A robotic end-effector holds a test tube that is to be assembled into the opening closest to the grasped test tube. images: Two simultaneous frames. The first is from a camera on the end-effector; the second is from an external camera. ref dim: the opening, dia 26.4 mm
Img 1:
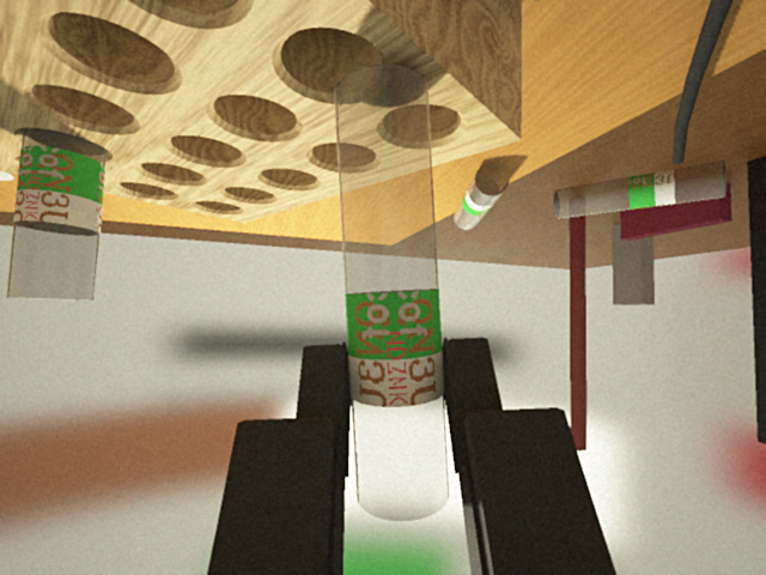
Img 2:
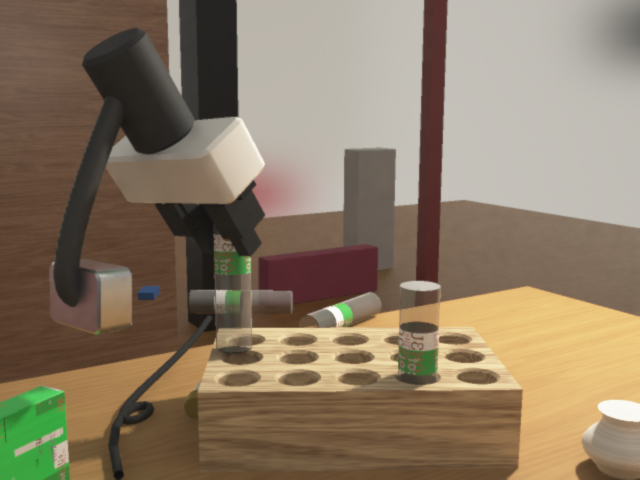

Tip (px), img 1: [380, 89]
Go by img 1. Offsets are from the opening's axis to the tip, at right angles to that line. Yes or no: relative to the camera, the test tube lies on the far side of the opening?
Yes
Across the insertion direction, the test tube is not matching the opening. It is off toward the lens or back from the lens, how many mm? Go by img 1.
Back from the lens, 3.6 mm.
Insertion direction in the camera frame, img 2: [0.00, 0.98, 0.18]
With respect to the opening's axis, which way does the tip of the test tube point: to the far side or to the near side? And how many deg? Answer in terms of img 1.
Near side, 4°
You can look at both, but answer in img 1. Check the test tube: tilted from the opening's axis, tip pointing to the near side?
Yes
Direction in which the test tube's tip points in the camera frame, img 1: [-0.05, -1.00, -0.01]
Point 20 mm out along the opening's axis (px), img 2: [241, 329]
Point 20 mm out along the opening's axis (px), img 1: [329, 146]
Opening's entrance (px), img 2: [241, 357]
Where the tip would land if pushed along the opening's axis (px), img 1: [380, 84]
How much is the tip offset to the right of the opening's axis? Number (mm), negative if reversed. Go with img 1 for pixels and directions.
13.1
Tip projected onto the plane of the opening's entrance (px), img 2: [234, 351]
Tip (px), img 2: [234, 349]
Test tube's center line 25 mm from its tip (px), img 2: [233, 315]
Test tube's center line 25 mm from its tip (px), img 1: [385, 180]
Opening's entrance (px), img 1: [332, 71]
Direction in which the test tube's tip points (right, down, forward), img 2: [0.01, 1.00, 0.07]
